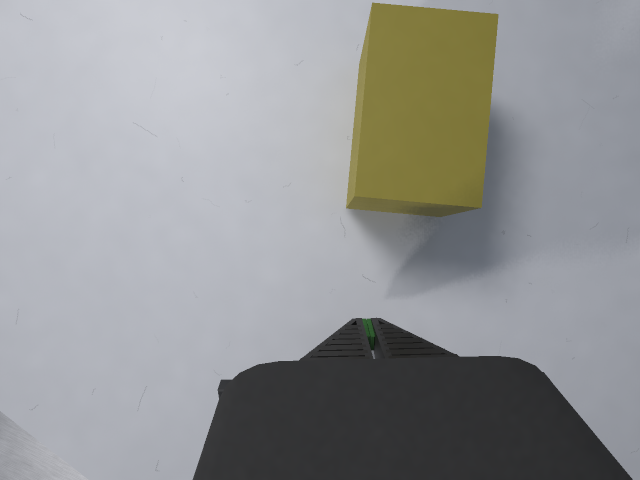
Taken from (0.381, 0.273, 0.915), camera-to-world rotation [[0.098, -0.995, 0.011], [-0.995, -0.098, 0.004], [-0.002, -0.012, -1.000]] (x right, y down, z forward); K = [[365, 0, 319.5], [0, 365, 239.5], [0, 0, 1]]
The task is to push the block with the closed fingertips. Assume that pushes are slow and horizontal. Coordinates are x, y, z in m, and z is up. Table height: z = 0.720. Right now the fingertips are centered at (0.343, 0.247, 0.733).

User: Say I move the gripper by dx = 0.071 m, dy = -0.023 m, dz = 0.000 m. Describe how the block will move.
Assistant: It slides, and turns counterclockwise by about 10° (seen from above).

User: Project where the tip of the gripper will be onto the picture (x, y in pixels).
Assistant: (425, 188)

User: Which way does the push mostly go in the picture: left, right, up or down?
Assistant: up

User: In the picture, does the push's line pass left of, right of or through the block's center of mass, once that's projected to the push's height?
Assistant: Right of it
